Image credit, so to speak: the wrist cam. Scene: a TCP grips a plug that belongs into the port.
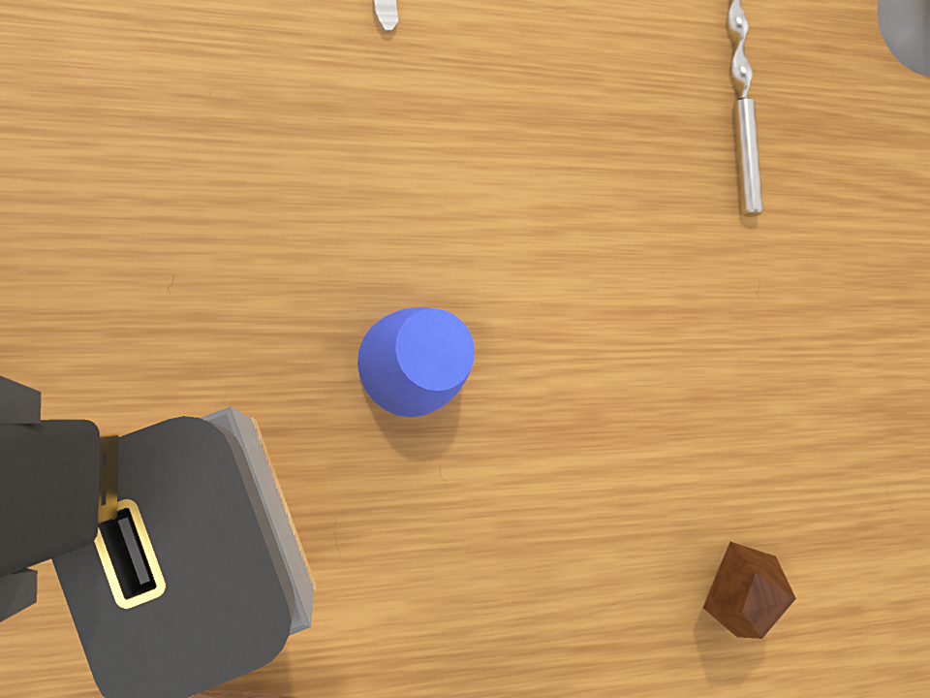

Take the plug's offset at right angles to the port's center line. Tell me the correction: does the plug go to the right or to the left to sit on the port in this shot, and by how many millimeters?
To the right, 3.5 millimeters

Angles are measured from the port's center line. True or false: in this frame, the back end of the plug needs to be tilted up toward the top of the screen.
True

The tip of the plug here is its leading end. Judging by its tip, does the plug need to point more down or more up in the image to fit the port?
down

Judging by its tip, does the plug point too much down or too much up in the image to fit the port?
up

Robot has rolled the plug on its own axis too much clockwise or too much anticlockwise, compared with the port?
clockwise

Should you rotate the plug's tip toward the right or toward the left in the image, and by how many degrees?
Toward the left, 9°

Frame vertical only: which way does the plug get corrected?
Toward the bottom
